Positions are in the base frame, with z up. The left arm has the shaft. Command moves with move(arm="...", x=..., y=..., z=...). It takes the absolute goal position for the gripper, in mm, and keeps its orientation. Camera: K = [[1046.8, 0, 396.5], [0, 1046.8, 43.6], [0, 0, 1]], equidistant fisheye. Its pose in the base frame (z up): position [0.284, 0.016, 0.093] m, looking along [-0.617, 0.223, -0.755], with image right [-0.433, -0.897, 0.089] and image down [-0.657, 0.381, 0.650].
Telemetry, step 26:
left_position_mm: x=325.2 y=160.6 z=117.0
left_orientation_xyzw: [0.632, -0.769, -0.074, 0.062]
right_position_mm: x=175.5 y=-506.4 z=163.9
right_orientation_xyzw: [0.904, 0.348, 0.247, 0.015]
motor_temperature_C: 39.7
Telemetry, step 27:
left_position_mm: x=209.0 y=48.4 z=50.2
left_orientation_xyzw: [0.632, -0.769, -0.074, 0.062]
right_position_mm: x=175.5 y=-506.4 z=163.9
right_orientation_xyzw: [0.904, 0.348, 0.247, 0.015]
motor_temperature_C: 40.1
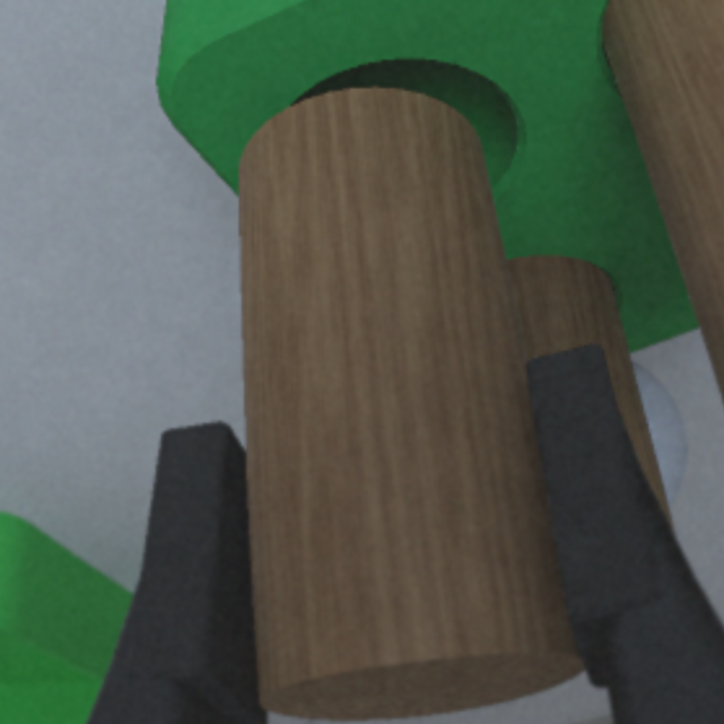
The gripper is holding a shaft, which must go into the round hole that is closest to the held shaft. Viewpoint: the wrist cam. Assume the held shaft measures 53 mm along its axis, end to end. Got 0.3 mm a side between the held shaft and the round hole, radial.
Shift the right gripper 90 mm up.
move(arm="right", x=175.5, y=-506.4, z=253.9)
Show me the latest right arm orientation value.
[0.904, 0.348, 0.247, 0.015]
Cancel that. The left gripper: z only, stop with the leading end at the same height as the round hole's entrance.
move(arm="left", x=209.0, y=48.4, z=47.1)
